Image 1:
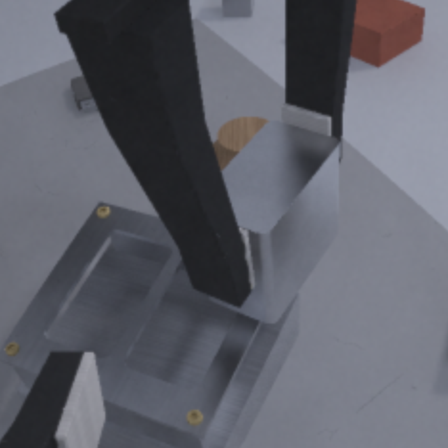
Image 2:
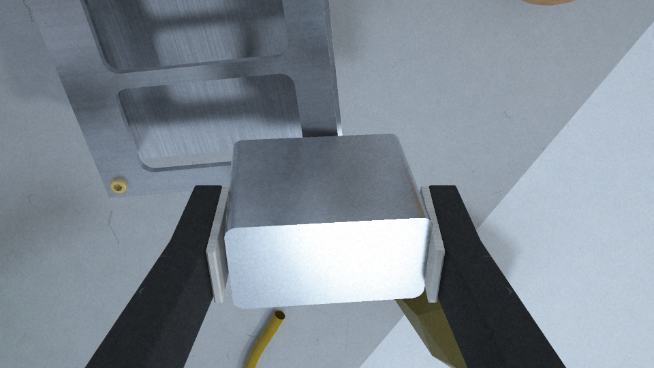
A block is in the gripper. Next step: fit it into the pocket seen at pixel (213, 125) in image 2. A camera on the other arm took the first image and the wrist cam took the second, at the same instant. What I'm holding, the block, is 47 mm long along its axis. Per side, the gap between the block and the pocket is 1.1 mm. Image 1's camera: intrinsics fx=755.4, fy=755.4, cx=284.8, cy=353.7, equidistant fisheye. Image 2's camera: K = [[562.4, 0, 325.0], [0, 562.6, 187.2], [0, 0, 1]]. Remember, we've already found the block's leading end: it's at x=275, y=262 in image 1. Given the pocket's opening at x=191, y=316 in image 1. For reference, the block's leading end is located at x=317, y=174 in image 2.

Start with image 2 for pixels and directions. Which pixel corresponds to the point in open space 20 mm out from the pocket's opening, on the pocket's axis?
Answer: x=202, y=158

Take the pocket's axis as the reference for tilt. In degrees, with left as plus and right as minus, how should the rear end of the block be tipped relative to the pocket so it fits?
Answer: +4.6°

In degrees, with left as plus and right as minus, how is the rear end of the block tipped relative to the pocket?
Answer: -4.6°

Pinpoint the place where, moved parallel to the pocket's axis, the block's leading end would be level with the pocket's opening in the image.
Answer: x=317, y=170

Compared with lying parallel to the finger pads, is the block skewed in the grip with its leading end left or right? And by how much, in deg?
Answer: 5.0° left

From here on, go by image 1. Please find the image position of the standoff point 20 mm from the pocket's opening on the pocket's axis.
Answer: x=182, y=285

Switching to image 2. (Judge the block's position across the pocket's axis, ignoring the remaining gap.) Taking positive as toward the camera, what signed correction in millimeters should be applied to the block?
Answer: +11 mm

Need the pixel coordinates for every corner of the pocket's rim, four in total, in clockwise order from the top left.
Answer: x=112, y=90, x=292, y=72, x=305, y=158, x=142, y=173

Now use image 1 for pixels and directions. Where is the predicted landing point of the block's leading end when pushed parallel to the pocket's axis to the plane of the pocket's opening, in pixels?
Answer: x=275, y=267

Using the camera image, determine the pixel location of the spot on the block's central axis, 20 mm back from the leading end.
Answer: x=272, y=226

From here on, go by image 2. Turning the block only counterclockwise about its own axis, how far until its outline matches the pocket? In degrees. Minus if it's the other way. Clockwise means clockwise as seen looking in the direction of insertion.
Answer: 6.0

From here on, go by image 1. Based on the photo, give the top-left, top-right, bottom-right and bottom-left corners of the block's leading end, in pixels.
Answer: x=276, y=207, x=340, y=230, x=273, y=326, x=204, y=298

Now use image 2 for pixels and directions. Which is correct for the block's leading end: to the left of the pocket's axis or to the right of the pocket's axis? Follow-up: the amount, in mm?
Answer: 37 mm right

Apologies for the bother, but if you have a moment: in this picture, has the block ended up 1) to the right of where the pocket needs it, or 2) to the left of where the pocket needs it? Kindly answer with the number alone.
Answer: 1

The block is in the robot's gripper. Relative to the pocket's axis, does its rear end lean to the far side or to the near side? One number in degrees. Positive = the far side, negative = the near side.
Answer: -2.5

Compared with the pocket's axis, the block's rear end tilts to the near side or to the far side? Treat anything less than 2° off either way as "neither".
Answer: Near side

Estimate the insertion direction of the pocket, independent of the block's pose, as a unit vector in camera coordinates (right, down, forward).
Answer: [0.00, -0.59, 0.81]

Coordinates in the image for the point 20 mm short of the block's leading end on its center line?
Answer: x=321, y=208
